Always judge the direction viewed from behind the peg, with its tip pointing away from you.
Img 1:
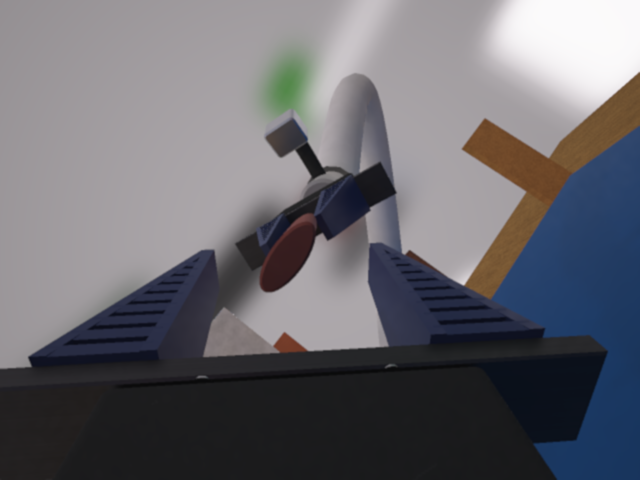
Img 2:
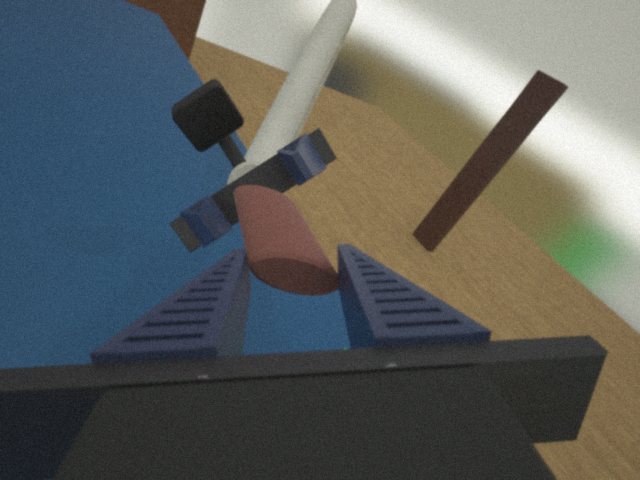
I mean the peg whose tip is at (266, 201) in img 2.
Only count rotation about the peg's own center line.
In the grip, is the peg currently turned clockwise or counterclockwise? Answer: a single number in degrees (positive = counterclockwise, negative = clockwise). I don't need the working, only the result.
-25
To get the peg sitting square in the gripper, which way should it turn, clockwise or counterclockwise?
counterclockwise
